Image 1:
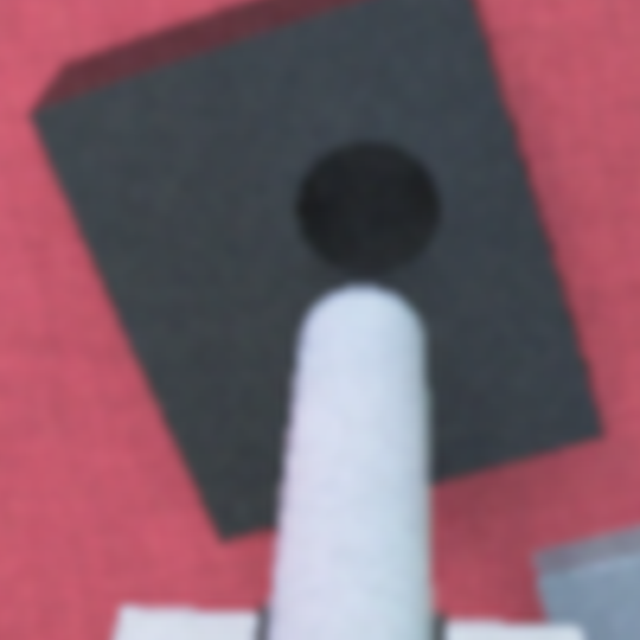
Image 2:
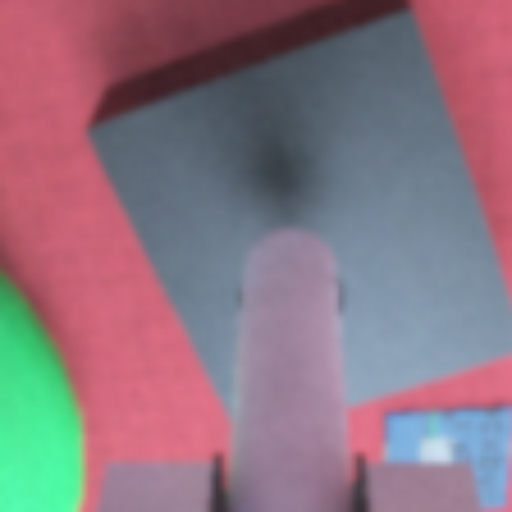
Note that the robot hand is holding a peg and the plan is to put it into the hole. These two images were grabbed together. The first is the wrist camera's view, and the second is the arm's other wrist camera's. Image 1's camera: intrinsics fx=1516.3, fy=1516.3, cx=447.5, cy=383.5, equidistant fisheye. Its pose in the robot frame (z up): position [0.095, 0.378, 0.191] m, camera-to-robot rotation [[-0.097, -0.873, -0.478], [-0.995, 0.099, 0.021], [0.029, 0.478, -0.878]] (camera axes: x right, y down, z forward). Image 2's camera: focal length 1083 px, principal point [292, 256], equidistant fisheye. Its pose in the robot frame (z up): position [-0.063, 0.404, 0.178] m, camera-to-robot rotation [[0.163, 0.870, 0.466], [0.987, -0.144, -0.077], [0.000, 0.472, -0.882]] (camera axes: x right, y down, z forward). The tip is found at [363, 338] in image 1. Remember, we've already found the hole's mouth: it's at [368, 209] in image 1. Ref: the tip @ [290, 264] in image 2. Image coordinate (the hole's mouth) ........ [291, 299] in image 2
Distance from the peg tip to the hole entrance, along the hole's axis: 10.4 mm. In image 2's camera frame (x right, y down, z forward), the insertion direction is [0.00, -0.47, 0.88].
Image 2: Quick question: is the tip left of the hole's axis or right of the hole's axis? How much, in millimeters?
0 mm

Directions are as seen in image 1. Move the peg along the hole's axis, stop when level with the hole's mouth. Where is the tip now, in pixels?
[365, 300]

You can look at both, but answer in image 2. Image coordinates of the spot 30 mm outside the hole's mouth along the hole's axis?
[290, 404]

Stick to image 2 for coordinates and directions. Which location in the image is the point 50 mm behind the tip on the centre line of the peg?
[289, 474]

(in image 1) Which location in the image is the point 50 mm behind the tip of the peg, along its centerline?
[352, 593]

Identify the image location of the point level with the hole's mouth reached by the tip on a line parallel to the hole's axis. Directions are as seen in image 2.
[290, 234]

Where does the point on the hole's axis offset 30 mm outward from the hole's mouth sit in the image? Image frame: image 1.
[362, 318]

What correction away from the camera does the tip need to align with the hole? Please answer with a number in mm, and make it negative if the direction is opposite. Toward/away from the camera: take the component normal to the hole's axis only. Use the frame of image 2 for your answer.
12

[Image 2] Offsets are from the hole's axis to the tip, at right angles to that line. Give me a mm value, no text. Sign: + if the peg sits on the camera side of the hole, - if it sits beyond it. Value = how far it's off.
12
